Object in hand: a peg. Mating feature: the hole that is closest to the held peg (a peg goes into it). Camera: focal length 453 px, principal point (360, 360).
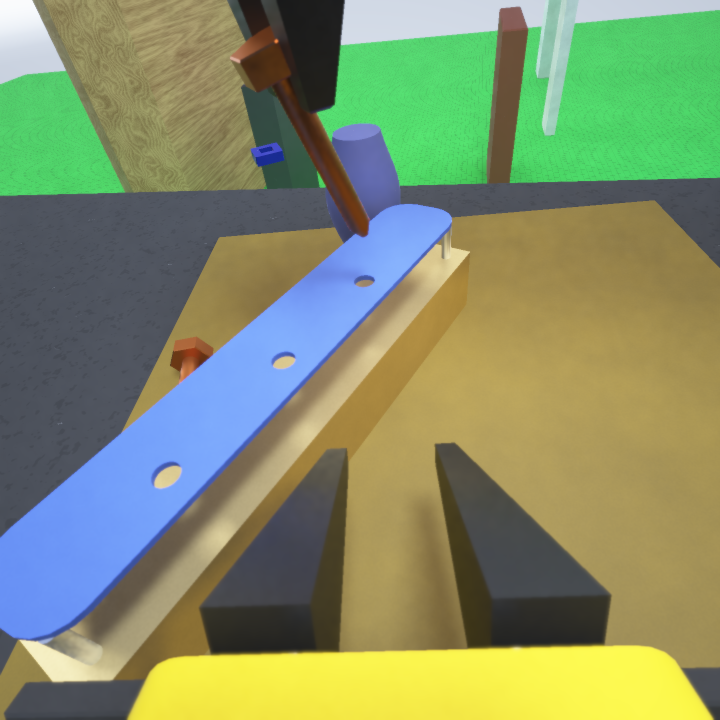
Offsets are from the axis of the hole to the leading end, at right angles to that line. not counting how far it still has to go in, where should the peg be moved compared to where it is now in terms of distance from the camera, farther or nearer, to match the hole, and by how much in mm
farther, 1.7 mm

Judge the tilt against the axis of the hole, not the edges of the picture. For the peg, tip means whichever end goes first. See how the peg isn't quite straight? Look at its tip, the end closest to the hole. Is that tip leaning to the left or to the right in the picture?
Right

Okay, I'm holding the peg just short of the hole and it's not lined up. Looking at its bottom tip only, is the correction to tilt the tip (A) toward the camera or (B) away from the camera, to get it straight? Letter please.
A

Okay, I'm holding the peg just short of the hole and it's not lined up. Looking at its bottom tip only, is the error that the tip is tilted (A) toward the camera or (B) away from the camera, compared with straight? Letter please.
B

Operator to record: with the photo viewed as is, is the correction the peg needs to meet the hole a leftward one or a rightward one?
Leftward

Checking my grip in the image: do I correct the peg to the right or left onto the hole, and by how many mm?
Left, 2.4 mm
